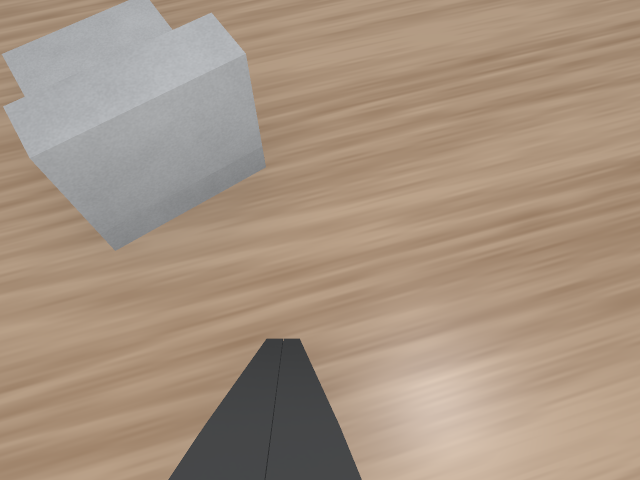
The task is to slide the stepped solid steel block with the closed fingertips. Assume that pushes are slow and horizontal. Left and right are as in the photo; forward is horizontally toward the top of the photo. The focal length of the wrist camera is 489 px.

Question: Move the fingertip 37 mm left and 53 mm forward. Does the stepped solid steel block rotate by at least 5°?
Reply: No.
